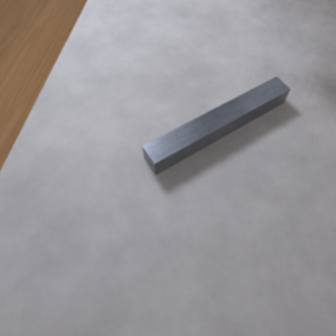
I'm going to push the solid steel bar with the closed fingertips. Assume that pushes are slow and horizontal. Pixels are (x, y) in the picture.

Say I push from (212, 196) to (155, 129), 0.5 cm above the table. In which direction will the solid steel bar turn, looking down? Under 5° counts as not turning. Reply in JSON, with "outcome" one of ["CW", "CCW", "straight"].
{"outcome": "CW"}
